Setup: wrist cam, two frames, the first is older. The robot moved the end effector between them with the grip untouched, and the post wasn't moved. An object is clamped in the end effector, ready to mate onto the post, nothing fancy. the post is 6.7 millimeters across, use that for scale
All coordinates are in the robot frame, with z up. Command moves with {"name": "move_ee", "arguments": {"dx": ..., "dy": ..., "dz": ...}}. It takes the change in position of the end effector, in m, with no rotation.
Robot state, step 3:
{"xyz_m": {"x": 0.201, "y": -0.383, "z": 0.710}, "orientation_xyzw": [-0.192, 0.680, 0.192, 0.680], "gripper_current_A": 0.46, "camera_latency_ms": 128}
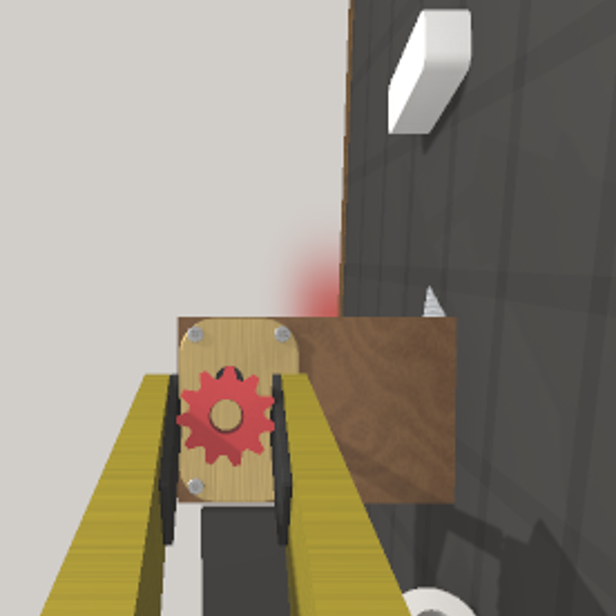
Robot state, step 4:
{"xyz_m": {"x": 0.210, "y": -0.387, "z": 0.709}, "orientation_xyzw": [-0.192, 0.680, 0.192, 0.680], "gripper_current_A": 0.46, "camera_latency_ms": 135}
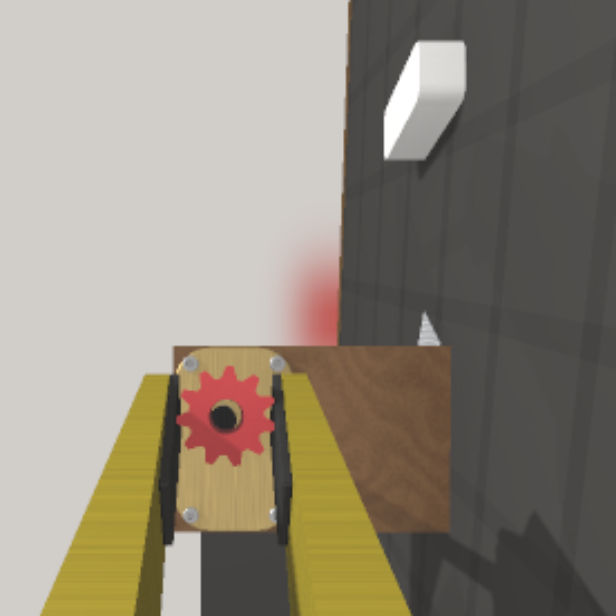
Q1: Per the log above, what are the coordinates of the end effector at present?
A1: {"x": 0.210, "y": -0.387, "z": 0.709}
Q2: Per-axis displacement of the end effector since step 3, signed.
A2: {"x": 0.009, "y": -0.004, "z": -0.001}
